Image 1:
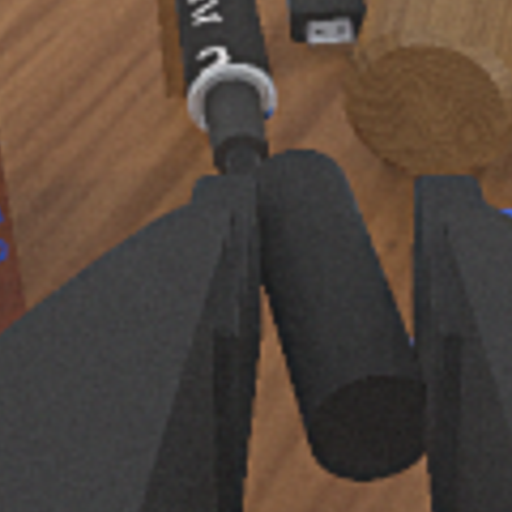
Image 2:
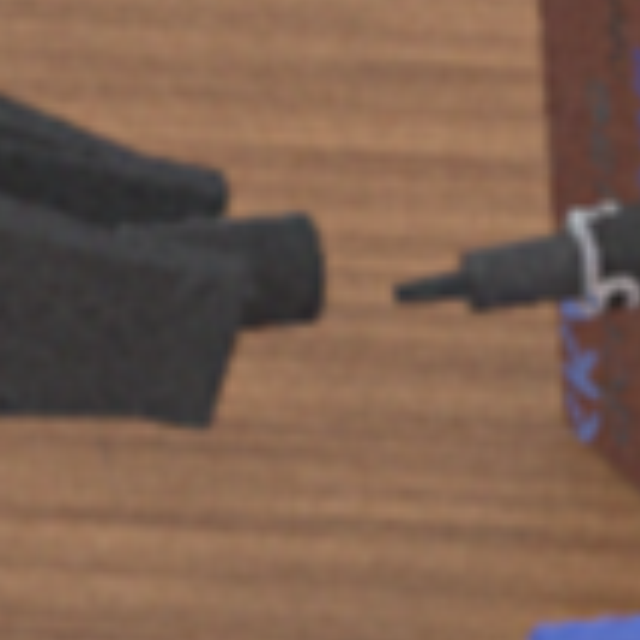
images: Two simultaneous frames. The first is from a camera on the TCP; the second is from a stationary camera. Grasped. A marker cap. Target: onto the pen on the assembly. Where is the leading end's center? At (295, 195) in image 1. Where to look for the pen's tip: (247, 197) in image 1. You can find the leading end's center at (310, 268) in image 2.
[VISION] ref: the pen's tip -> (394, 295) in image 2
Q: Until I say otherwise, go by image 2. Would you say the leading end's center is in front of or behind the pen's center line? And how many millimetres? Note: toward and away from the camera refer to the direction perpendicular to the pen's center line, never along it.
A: in front, 6.4 mm
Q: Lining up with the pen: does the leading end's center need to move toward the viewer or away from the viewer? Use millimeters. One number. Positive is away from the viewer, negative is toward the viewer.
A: +6.4
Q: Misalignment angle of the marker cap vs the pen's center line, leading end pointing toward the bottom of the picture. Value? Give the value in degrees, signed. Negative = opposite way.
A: +4
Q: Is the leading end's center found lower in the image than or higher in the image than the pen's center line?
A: higher
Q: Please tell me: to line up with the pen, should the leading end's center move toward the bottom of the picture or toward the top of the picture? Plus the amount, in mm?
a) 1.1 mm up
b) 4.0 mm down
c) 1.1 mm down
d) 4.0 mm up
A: b
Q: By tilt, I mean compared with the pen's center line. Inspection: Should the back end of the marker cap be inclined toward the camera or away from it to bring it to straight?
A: The back end should be inclined 5° away from the camera.
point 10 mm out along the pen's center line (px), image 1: (257, 255)
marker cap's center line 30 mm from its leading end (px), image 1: (353, 368)
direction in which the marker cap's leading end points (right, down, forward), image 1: [-0.19, -0.50, 0.84]
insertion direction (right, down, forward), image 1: [-0.14, -0.59, 0.80]
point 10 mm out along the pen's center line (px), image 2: (294, 312)
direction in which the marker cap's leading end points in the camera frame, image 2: [0.92, -0.07, 0.38]
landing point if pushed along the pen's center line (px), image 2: (401, 252)
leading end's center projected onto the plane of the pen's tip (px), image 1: (284, 145)
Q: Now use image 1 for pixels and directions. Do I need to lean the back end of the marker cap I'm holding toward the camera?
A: No.
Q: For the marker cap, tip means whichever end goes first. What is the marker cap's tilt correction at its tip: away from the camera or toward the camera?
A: The tip needs 5° toward the camera.
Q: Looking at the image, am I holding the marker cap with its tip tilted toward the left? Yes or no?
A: Yes
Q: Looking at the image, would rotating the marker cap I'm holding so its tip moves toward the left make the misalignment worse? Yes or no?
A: Yes
